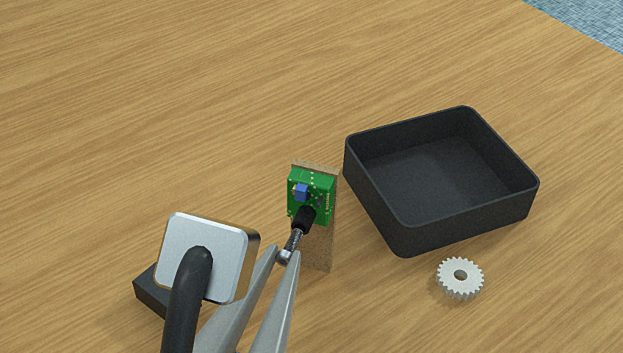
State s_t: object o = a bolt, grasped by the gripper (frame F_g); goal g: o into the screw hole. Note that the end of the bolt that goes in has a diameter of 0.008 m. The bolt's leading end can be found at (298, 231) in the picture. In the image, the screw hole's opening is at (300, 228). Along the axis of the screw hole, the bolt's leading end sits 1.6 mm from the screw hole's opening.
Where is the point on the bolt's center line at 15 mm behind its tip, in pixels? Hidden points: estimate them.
(290, 247)

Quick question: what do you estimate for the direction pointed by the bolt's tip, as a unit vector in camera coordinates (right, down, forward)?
[0.36, -0.68, 0.64]

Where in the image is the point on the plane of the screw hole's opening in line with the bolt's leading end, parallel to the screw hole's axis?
(299, 230)

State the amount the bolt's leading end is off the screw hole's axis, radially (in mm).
2.4 mm
